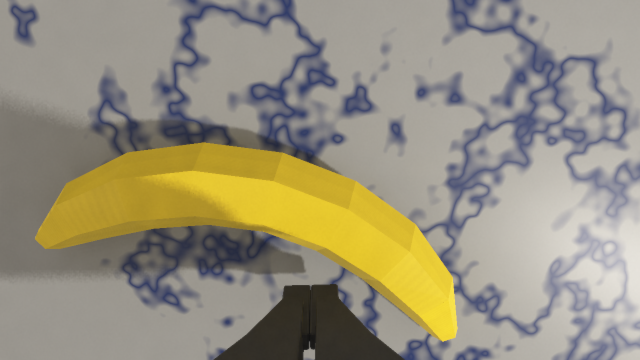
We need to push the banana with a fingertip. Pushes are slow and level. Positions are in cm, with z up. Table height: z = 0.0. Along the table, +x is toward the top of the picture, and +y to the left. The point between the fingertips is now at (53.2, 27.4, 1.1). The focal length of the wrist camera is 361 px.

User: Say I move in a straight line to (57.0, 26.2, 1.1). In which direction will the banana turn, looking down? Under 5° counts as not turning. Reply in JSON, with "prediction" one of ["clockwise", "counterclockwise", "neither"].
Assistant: {"prediction": "counterclockwise"}
